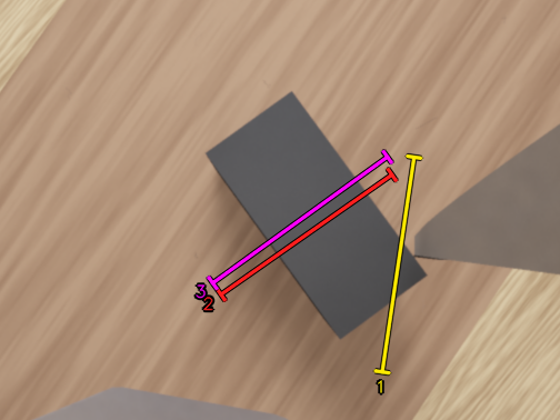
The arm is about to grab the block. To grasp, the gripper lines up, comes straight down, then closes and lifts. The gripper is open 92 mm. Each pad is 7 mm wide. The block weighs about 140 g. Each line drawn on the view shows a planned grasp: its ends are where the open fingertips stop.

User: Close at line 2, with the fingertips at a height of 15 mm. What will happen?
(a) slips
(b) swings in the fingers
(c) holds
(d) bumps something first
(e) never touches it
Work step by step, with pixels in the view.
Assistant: Open fingertips: (220, 294) and (391, 174)
Way in: clear.
The fingers overlap it by 28 mm from their tips.
Width at the pads: 40 mm
Once gripped, the pads press on it head-on.
Weight: about 140 g
Center of mass: (309, 216), 6 mm horizontally from the middle of where it's gripped
The pads can hold that.
Answer: c
